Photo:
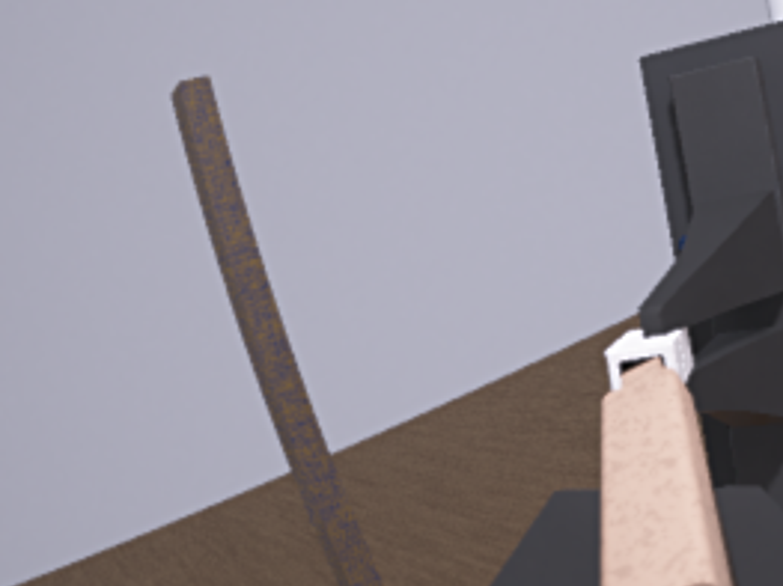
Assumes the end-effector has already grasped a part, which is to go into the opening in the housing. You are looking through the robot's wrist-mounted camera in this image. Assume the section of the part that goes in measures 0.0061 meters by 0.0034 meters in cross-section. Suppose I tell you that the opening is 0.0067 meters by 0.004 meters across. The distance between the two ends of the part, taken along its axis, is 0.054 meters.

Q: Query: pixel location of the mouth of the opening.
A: (643, 372)
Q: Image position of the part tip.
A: (644, 375)
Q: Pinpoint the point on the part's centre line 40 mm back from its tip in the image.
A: (661, 538)
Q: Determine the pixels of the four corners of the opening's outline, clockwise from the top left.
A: (619, 362), (662, 355), (667, 381), (623, 388)
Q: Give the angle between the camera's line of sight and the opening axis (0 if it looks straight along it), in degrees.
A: 12 degrees
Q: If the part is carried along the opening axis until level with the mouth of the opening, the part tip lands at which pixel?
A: (651, 366)
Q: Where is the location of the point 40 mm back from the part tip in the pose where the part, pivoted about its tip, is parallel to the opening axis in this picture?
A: (592, 445)
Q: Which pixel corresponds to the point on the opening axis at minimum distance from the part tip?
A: (635, 381)
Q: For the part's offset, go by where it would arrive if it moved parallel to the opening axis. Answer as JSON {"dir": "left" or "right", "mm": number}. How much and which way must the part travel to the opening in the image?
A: {"dir": "left", "mm": 1}
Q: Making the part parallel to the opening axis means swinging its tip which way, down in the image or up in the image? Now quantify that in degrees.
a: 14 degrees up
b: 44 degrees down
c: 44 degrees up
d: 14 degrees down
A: d
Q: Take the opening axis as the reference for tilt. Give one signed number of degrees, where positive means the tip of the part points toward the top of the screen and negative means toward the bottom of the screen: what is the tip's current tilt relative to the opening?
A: 14
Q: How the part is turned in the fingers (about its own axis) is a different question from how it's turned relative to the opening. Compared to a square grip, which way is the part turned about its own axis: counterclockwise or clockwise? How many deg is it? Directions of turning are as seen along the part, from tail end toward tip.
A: Counterclockwise, 28 degrees
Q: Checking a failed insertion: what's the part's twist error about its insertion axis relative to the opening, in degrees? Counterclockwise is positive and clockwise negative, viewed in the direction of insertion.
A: 17°
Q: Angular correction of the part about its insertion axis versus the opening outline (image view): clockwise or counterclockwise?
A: clockwise
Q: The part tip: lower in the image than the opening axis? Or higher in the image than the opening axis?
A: Higher
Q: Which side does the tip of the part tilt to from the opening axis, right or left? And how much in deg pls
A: Left, 10 degrees
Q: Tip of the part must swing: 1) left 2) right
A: 2
